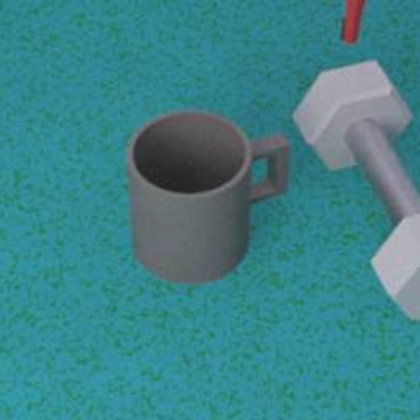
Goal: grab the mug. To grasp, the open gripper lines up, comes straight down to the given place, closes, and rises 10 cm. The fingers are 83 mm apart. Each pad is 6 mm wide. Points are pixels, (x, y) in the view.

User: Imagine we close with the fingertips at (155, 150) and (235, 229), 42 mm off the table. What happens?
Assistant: It's held firmly, and lifts cleanly.
